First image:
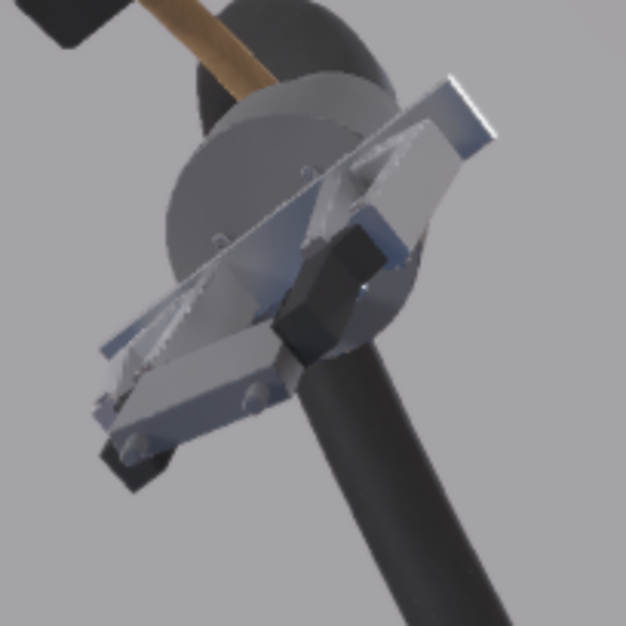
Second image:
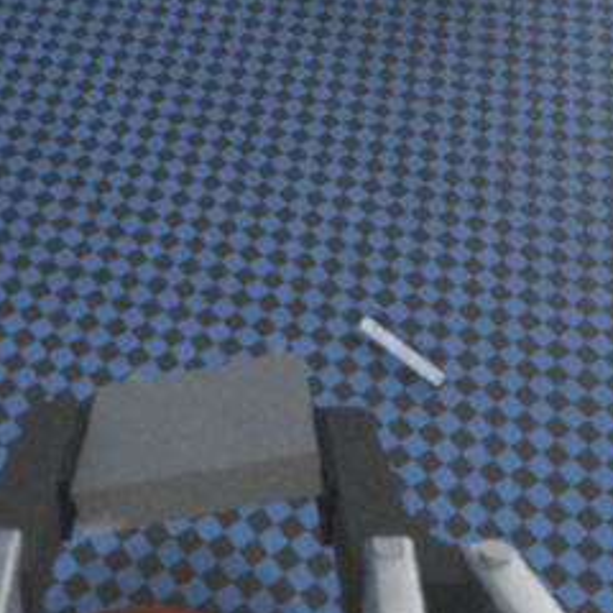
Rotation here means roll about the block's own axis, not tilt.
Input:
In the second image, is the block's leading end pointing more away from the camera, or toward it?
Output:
away
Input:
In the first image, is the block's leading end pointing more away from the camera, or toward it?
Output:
toward
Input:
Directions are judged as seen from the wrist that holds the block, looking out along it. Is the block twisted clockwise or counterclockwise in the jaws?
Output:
counterclockwise
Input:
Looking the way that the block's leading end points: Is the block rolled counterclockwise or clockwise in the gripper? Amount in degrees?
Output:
counterclockwise, 13.2°
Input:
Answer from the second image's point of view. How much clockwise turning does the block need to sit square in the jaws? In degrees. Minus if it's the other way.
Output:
13.2
